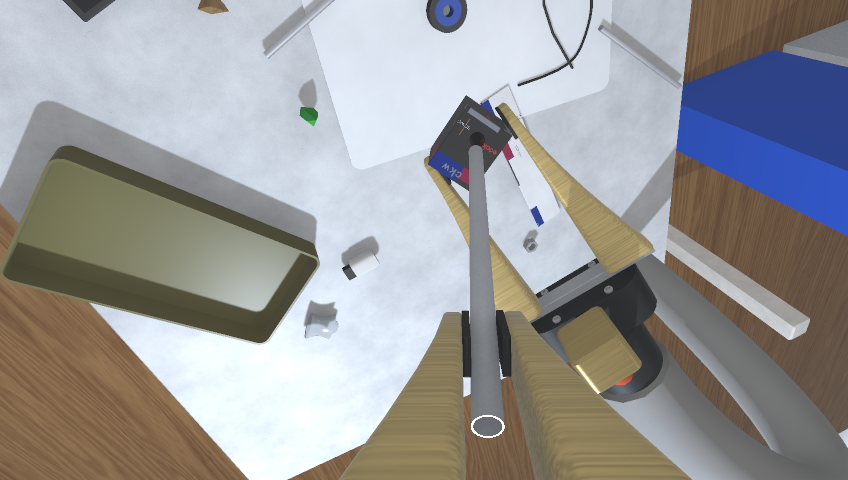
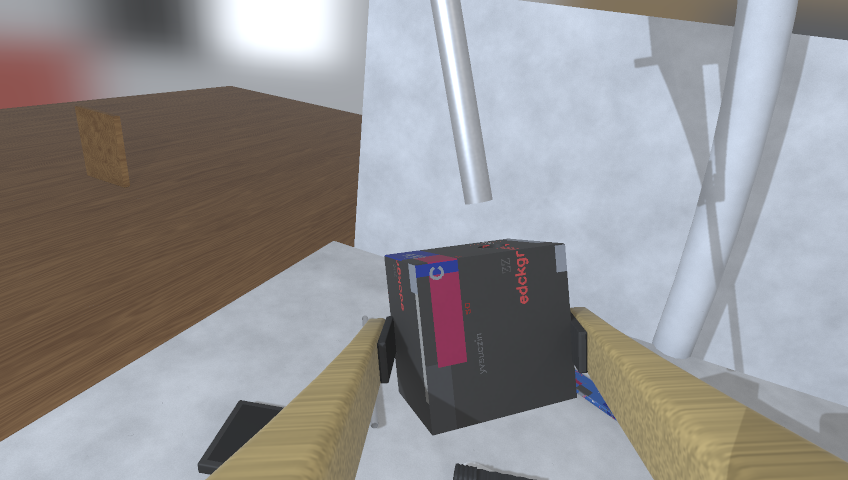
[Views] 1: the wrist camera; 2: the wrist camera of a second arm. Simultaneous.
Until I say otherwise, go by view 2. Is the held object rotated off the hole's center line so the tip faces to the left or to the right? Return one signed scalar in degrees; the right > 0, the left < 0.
+4.2

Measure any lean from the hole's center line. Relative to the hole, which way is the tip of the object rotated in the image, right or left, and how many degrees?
Right, 4.2 degrees

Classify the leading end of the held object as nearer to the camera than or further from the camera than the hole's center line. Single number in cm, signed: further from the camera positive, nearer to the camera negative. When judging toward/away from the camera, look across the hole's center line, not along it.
-0.21

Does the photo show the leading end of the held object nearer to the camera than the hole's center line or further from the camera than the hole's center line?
Nearer

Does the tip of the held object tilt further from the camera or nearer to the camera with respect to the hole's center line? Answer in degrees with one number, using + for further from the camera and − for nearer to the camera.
+4.3
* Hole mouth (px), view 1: [477, 139]
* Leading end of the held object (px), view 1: [475, 151]
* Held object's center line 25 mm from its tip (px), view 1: [476, 173]
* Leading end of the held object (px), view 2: [478, 201]
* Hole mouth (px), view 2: [493, 245]
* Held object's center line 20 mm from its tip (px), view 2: [463, 111]
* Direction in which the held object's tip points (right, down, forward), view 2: [0.18, 0.97, 0.14]
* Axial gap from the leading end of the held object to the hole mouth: 1.04 cm
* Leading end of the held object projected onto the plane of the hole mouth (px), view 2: [483, 247]
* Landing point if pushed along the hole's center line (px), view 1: [474, 146]

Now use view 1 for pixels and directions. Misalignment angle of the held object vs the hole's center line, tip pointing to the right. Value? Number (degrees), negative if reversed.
+1.3

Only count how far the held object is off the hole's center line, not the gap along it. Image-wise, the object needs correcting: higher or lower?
Higher

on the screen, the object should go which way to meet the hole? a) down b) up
b
